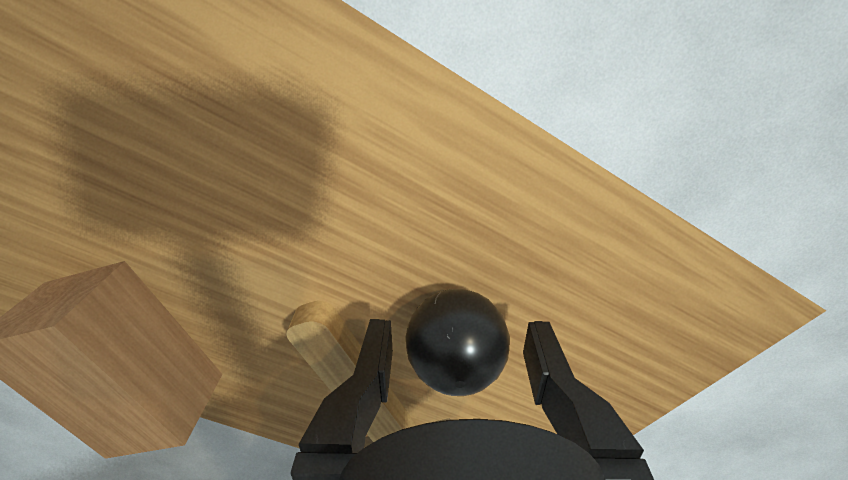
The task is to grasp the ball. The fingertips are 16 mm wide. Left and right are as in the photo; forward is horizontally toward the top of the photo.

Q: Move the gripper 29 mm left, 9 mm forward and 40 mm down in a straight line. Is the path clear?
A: No.
